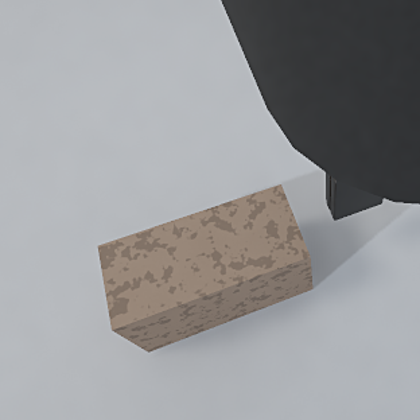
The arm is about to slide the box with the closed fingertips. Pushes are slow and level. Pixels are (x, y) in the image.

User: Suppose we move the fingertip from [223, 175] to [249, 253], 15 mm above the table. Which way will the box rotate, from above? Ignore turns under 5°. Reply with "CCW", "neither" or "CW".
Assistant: CW
